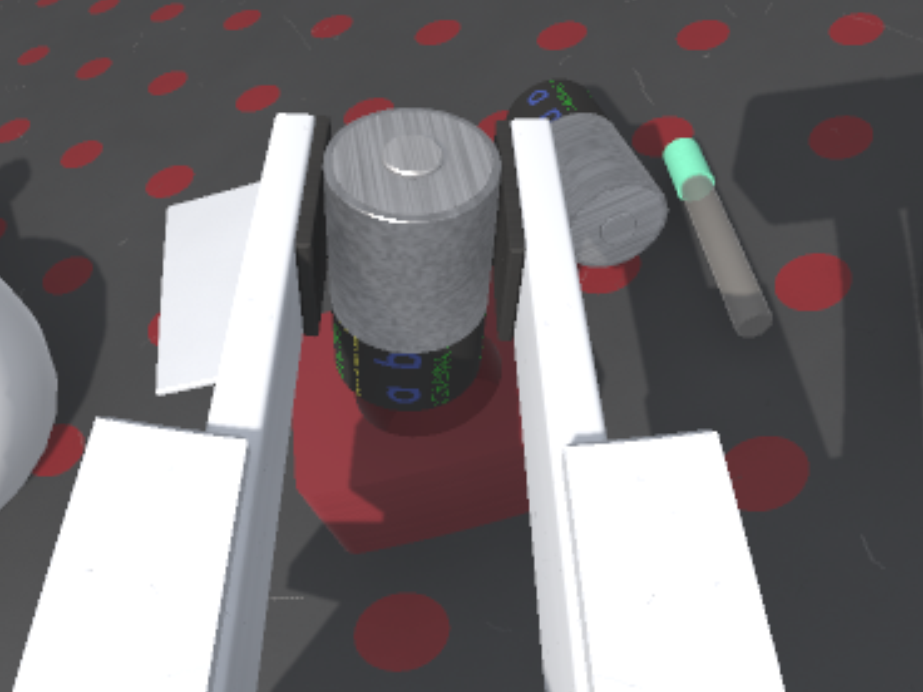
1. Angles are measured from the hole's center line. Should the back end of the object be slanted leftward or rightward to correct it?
It should be slanted leftward.

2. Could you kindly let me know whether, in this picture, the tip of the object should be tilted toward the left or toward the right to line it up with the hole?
The tip should be tilted toward the right.

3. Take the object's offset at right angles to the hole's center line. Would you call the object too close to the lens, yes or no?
Yes

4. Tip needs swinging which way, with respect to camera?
Toward the camera.

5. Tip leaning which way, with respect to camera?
Away from the camera.

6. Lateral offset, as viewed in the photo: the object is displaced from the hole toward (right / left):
Left

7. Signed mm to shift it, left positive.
-1.4 mm
